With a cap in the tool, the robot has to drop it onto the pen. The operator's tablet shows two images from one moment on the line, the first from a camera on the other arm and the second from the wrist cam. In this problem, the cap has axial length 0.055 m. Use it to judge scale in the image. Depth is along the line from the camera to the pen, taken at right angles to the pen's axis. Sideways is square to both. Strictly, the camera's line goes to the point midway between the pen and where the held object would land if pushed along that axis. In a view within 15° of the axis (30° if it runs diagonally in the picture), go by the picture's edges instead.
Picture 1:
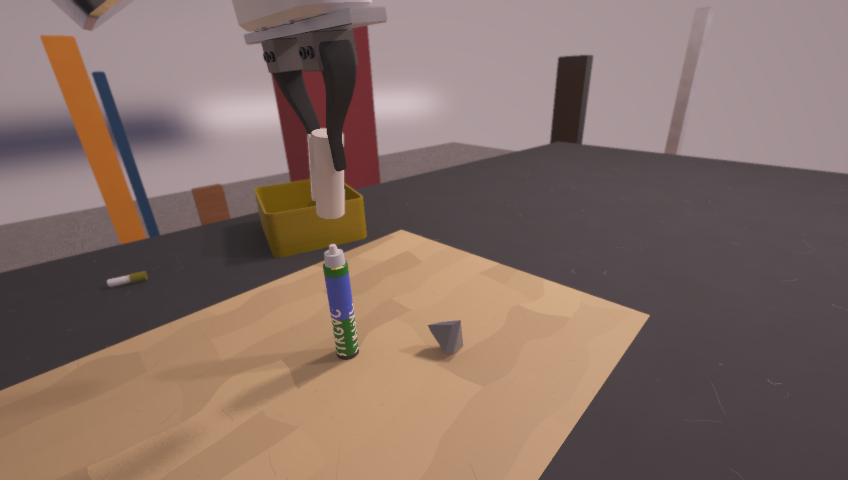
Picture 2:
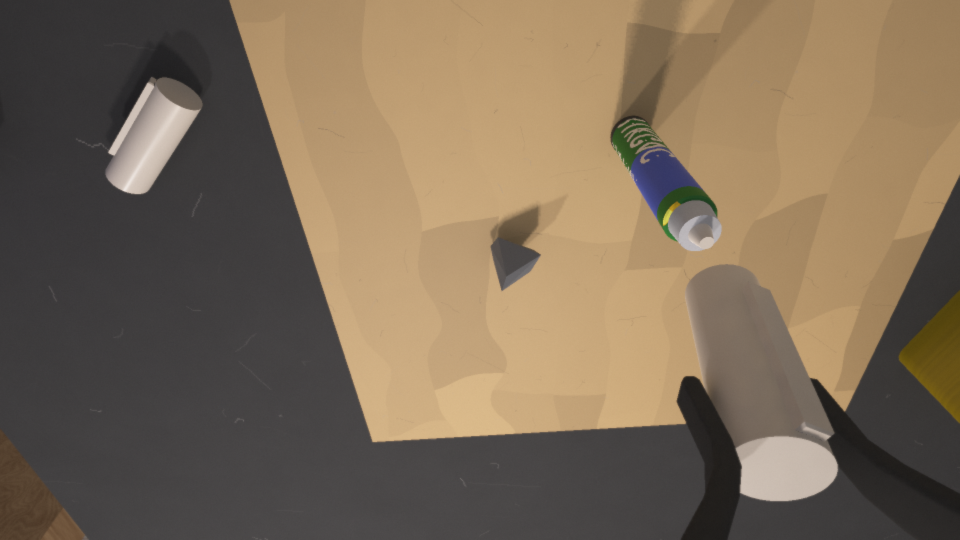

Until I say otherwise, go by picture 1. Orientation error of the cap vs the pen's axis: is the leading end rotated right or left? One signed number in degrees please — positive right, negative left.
-5
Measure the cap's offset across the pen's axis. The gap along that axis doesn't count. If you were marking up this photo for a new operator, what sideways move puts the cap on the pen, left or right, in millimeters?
Left, 1.9 mm
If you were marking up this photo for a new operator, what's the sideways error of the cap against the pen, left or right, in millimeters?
Right, 1.9 mm
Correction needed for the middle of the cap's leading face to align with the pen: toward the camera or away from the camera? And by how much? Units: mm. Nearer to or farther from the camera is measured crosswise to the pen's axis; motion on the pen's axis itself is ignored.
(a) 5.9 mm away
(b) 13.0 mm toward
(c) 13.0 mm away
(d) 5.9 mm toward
a
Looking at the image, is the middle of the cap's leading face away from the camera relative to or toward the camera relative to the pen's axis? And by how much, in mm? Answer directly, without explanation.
toward, 5.9 mm
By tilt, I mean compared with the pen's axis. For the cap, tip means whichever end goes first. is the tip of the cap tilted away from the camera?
yes
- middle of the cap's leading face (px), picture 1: (330, 212)
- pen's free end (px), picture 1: (332, 245)
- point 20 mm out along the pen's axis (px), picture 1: (328, 219)
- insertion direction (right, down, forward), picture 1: [0.04, 0.92, 0.40]
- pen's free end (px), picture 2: (706, 243)
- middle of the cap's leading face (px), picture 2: (721, 292)
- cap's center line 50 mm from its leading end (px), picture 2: (771, 449)
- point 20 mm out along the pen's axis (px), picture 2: (733, 280)
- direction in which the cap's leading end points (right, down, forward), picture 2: [0.20, -0.55, 0.81]
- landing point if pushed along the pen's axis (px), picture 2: (687, 240)
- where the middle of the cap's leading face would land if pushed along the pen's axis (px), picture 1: (335, 248)
